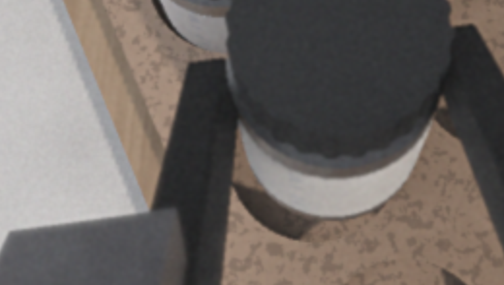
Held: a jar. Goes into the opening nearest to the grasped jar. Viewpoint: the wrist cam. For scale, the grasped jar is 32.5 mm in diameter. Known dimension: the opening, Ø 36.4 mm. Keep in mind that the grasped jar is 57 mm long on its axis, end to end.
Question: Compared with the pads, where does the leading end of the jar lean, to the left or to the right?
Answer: Left
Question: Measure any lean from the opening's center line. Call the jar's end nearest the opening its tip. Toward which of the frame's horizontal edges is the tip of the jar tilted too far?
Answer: Toward the bottom edge
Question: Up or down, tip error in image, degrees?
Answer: Down 6°
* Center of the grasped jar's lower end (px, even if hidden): [331, 136]
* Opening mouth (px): [314, 153]
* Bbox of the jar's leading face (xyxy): [255, 64, 406, 212]
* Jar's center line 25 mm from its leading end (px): [334, 96]
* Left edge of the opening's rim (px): [226, 152]
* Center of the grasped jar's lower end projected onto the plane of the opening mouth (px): [328, 153]
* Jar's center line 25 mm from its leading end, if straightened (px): [336, 111]
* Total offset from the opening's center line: 0.3 cm
